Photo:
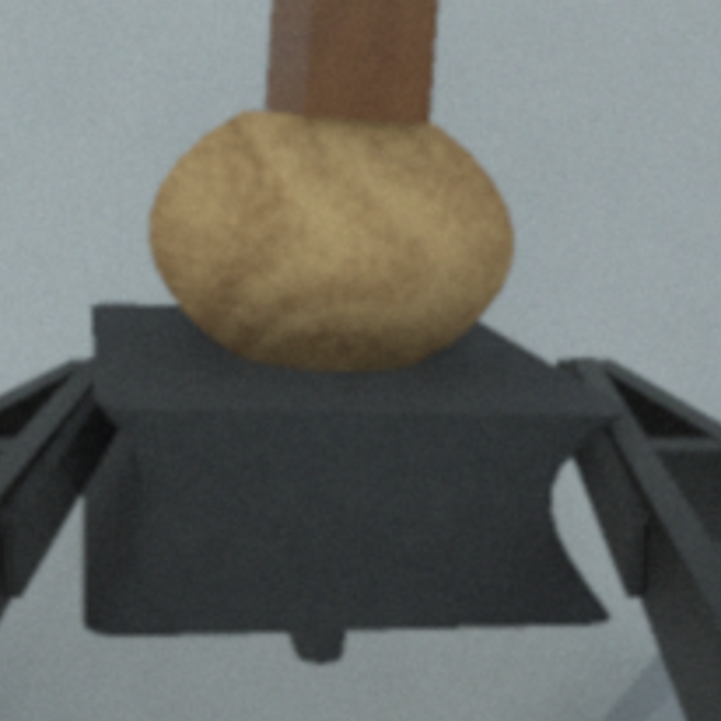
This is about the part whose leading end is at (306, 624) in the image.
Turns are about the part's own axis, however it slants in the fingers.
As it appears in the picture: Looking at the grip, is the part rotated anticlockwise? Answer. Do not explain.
Yes
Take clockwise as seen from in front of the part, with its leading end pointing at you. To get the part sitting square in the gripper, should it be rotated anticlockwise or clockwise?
Anticlockwise
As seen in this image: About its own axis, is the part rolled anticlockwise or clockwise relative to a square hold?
Anticlockwise
